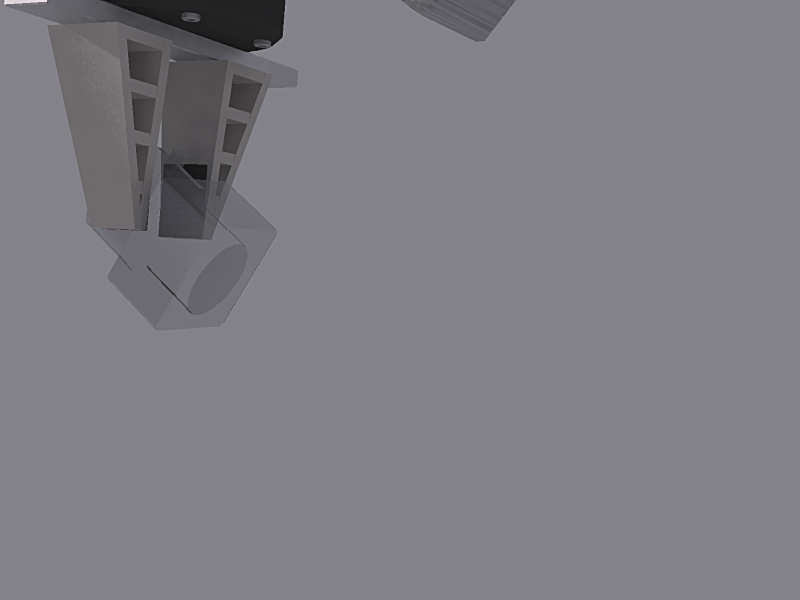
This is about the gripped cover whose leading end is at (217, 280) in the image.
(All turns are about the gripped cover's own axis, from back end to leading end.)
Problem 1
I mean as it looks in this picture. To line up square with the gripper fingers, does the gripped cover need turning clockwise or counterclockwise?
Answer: Clockwise

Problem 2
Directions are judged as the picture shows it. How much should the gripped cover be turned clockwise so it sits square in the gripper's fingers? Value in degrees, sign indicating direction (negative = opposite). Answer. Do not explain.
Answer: 6.3

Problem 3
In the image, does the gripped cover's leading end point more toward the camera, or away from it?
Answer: Toward

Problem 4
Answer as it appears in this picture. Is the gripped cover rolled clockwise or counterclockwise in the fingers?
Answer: Counterclockwise

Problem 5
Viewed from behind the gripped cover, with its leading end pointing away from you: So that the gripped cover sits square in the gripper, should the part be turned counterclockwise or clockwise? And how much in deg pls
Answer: Counterclockwise, 6.3°
